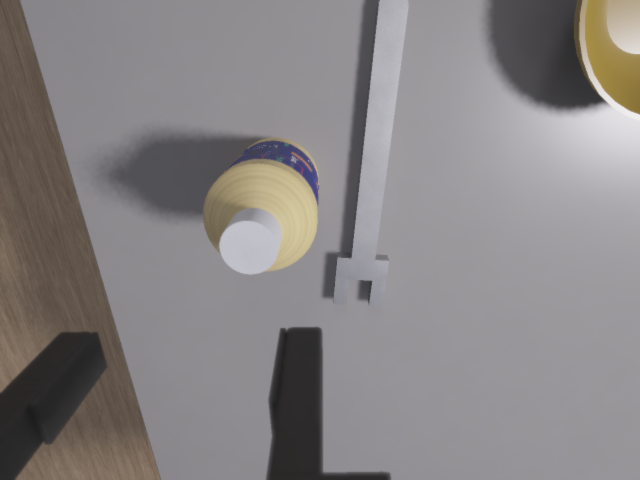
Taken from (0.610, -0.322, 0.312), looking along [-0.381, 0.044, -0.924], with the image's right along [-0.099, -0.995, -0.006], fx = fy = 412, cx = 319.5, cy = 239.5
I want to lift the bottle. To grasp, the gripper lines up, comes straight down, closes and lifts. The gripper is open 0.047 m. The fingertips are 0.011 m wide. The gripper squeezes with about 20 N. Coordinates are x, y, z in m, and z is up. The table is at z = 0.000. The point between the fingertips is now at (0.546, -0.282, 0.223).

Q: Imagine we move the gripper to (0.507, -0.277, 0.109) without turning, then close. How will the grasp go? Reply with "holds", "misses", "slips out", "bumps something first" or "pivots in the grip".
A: misses

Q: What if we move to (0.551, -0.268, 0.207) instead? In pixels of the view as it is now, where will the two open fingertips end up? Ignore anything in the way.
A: (77, 304) and (235, 300)

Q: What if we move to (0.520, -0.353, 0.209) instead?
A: (372, 370) and (524, 367)
